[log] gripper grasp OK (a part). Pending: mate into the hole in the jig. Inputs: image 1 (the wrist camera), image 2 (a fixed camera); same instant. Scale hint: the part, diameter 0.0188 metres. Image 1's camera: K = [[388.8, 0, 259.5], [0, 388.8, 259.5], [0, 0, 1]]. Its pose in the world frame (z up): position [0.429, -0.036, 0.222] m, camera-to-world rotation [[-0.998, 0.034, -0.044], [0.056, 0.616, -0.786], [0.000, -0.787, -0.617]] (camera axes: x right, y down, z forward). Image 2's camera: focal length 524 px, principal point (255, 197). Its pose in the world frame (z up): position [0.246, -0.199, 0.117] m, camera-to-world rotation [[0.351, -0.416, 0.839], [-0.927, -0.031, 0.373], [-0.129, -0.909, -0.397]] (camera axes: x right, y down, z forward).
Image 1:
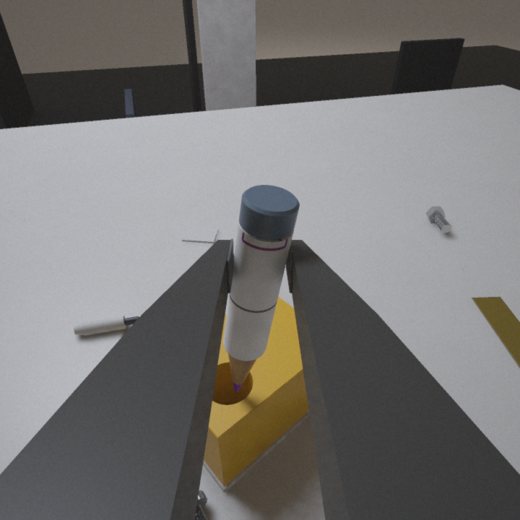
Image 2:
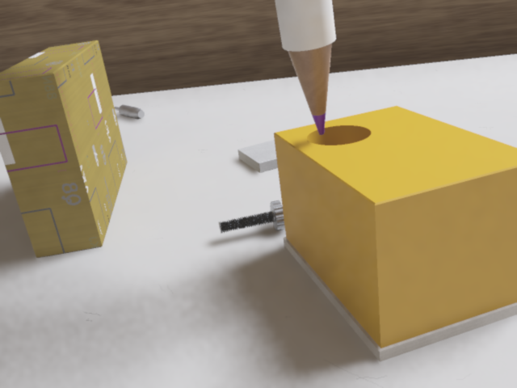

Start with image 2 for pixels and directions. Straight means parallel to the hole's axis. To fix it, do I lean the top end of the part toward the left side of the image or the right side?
Right side
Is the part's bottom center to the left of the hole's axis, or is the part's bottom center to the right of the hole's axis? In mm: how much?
6.5 mm left
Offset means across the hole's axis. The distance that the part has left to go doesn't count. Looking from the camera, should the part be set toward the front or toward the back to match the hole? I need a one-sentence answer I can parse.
It should be set toward the back.
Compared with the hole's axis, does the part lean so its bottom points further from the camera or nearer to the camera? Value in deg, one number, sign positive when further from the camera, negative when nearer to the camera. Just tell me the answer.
7.7
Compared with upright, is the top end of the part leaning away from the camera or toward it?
toward
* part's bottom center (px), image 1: (236, 390)
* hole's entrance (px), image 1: (228, 382)
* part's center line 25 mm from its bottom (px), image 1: (242, 358)
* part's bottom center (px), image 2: (321, 133)
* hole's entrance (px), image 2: (338, 134)
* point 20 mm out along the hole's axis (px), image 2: (335, 83)
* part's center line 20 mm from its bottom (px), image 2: (314, 84)
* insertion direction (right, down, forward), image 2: [0.13, 0.91, 0.40]
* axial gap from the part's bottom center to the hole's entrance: 1.8 mm
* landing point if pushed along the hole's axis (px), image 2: (321, 138)
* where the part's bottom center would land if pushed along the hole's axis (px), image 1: (236, 392)
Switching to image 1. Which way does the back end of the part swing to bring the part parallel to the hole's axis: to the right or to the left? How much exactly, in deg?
8.0° left
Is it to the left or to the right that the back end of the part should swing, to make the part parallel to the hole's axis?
left
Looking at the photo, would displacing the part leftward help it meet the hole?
Yes
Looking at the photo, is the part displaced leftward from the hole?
No
